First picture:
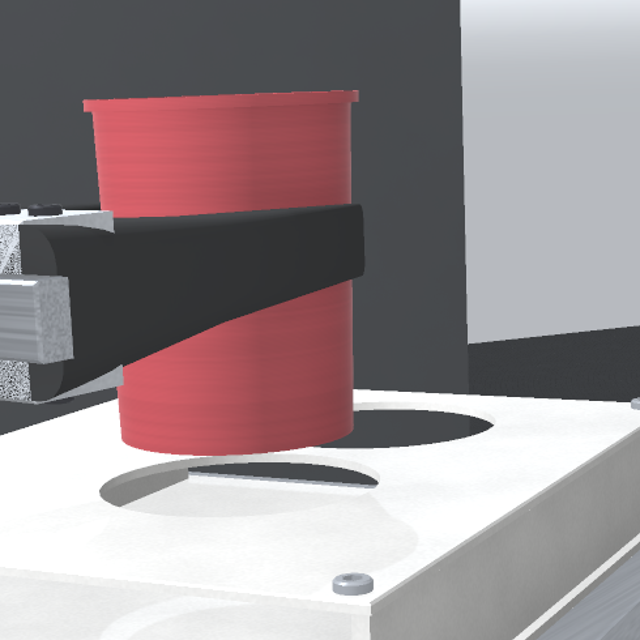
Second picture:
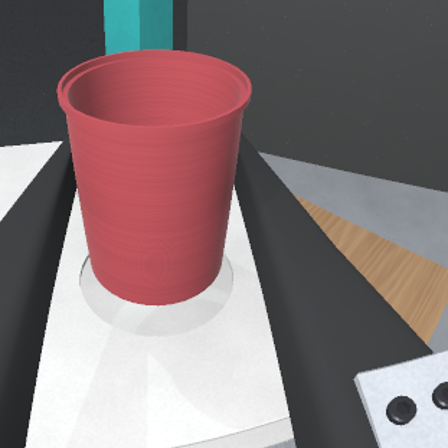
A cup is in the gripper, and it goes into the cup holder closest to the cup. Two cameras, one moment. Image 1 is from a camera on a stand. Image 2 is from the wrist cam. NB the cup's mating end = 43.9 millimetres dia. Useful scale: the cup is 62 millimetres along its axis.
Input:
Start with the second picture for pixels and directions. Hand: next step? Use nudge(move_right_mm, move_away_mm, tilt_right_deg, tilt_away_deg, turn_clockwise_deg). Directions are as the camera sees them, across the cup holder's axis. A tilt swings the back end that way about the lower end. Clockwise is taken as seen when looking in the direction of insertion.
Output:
nudge(0.0, 0.0, 0, 0, 0)
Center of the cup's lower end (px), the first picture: [238, 431]
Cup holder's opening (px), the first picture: [240, 482]
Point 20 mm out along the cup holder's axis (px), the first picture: [235, 379]
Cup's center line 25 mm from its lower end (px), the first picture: [231, 299]
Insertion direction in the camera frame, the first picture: [0.04, 0.98, 0.20]
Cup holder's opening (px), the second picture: [156, 274]
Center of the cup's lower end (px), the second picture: [156, 254]
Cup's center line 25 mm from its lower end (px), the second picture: [155, 196]
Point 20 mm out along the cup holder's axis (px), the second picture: [156, 232]
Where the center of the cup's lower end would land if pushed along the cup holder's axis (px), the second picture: [156, 274]
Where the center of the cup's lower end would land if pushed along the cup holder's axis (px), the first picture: [240, 482]
